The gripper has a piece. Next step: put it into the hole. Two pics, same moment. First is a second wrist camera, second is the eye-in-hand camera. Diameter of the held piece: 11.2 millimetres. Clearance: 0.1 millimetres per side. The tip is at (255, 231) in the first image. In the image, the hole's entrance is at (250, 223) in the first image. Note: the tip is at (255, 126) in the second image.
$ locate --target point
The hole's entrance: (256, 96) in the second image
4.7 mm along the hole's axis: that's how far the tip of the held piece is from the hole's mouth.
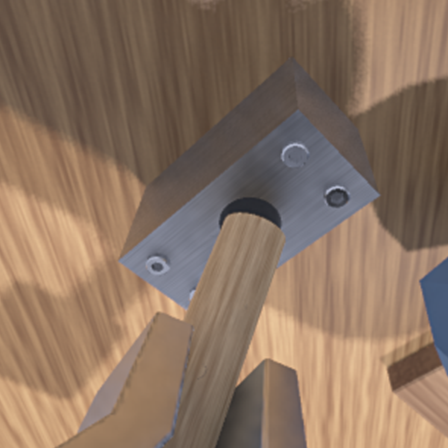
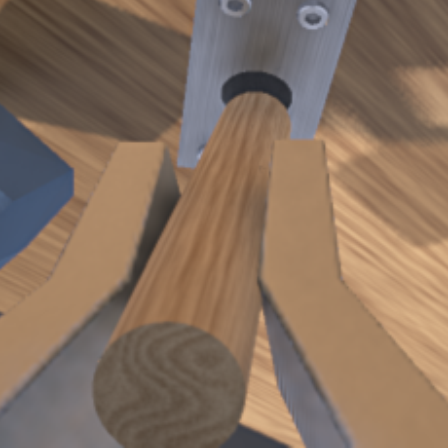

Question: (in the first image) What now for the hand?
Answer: Swing the piece's tail end 16° to the right and 26° nearer to the camera, pivoting on its tip. Move the piece 1 mm to the left and 2 mm further from the camera. Then slide it straight in.
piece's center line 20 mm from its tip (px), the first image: (214, 339)
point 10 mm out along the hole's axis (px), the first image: (248, 258)
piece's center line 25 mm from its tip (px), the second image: (231, 198)
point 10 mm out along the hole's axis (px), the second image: (249, 146)
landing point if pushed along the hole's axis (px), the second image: (258, 104)
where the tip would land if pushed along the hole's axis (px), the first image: (255, 216)
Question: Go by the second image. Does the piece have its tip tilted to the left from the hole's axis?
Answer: no
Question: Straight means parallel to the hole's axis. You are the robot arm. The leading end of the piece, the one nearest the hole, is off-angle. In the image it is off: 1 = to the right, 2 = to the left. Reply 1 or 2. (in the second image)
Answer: 1
